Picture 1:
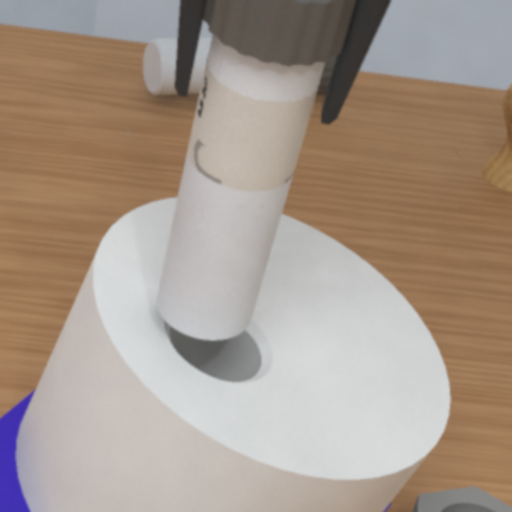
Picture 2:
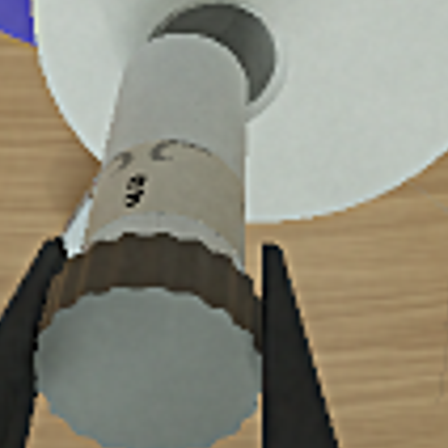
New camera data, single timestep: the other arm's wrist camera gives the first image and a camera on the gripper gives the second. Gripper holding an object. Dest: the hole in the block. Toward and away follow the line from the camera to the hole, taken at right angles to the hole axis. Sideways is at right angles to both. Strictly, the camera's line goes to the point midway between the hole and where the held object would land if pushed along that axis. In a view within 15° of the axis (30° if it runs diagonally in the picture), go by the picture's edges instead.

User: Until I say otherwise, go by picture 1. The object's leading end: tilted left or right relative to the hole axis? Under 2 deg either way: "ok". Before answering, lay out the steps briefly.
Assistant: Leading end at (203, 310)
50 mm back along its center line: (250, 121)
If it were straight, that would be at (298, 132)
The difference has a component of 47.6 px left
At about 4.96 px/mm, that's 47.6 / 4.96 = 9.6 mm
Its rear end leans asin(9.6 / 50) = 11° that way, so its leading end points right
So: right
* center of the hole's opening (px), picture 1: (219, 339)
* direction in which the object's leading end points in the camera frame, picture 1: [-0.15, 0.63, 0.76]
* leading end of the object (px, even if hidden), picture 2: (184, 86)
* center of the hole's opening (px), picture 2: (215, 65)
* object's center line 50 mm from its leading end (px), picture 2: (165, 234)
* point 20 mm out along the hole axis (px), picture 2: (236, 110)
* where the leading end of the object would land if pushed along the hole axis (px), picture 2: (178, 71)
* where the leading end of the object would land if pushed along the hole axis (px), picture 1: (191, 331)
